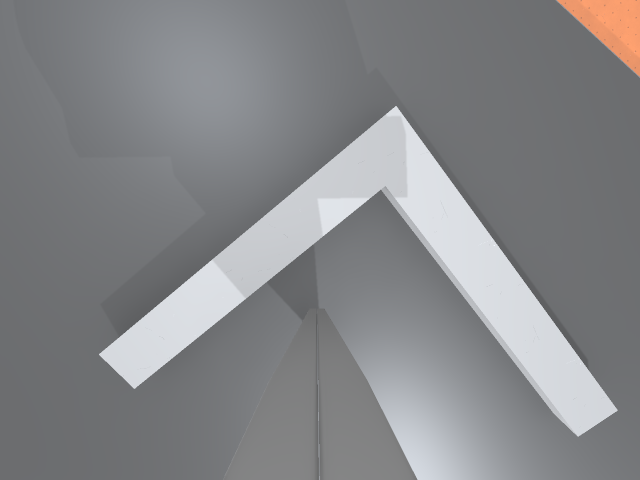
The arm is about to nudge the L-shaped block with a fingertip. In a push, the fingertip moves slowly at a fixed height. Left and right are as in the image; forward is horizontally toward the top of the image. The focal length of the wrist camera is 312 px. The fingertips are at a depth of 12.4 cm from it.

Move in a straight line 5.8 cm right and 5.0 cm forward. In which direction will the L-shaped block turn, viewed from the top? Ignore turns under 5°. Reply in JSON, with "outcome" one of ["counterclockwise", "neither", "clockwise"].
{"outcome": "neither"}
